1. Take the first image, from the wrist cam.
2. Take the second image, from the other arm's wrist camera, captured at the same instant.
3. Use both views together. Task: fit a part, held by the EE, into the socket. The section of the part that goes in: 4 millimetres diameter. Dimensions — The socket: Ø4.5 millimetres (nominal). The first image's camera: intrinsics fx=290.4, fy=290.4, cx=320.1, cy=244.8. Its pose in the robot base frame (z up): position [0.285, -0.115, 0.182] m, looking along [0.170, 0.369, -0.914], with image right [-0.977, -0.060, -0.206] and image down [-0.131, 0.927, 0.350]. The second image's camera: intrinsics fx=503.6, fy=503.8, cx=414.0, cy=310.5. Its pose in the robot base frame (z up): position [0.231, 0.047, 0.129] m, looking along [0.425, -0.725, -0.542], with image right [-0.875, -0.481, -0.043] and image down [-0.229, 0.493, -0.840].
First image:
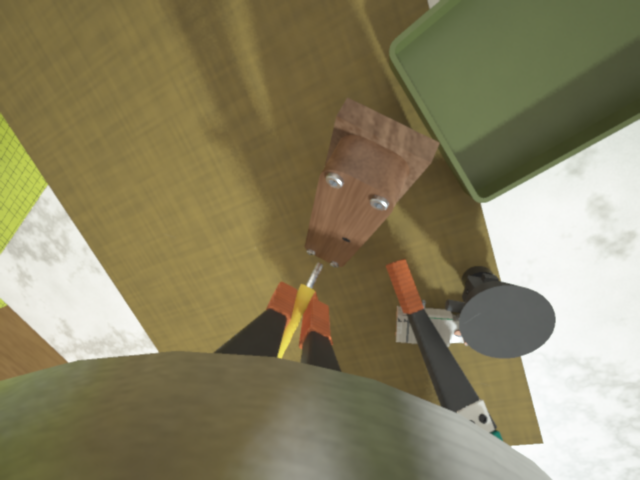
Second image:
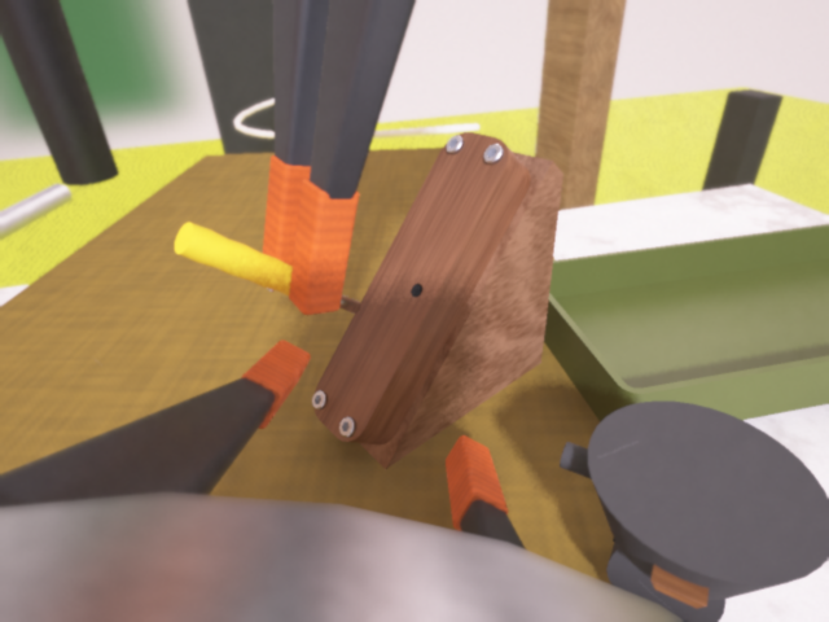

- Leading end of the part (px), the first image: (319,264)
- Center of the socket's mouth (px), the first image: (346,239)
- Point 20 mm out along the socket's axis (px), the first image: (328,276)
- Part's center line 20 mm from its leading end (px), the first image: (301,299)
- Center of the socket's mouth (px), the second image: (416,290)
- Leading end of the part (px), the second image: (356,307)
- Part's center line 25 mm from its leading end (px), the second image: (289,280)
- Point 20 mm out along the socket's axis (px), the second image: (373,268)
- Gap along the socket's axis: 13 mm
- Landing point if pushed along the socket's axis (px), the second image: (385,319)
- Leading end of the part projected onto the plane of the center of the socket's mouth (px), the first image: (331,241)
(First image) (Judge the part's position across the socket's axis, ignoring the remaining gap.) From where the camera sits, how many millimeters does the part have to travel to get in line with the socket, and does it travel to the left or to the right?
6 mm, to the right
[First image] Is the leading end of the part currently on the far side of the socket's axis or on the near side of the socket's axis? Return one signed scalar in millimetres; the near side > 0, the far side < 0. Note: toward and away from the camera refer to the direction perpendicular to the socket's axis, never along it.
-12
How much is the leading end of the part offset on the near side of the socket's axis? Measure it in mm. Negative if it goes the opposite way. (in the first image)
-12
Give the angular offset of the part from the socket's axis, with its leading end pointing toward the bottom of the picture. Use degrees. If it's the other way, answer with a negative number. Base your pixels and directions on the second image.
0
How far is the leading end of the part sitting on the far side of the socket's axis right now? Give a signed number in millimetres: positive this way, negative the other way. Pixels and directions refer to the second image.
7
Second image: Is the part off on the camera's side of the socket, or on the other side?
the other side
